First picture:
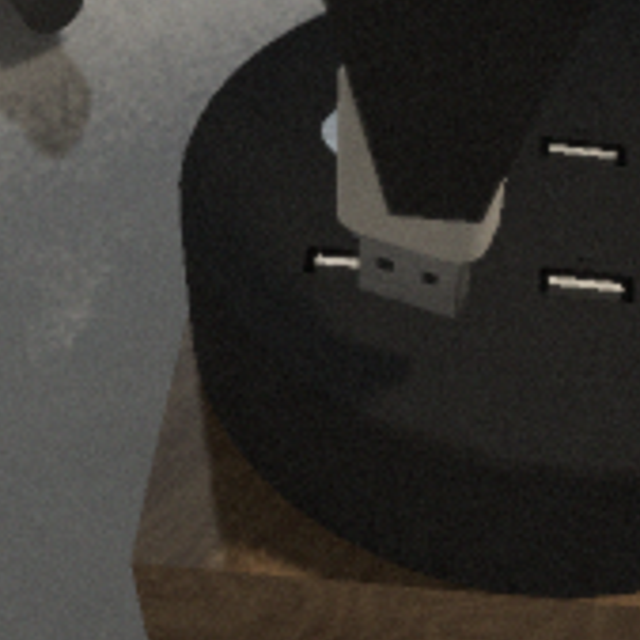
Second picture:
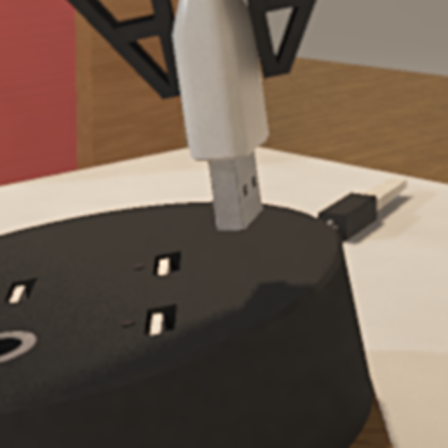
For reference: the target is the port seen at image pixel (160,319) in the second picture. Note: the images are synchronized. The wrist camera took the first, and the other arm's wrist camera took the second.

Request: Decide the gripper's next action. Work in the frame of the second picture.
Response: Swing the grasped USB drive's rear end 4° left, pivoting on its tip. Roll it 17° counterclockwise, as seen from its rear end. Move the grasped USB drive 16 mm left and 7 mm closer to the camera. Then slide it straight in.
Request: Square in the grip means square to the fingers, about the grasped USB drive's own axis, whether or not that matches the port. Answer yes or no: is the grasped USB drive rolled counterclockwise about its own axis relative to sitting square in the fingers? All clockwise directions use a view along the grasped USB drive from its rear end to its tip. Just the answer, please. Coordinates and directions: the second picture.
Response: no
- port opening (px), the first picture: (352, 262)
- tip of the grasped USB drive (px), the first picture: (412, 290)
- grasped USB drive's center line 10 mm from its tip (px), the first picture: (416, 231)
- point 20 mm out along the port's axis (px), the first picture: (356, 143)
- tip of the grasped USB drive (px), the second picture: (240, 220)
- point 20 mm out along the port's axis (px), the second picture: (133, 199)
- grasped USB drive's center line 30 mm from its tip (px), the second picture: (215, 39)
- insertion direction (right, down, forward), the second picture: [0.22, 0.97, 0.11]
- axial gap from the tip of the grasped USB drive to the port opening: 11 mm
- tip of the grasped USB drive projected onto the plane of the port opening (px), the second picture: (254, 285)
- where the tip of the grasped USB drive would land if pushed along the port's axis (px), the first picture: (407, 355)
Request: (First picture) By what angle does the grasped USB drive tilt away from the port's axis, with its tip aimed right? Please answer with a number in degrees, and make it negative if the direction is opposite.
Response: 0
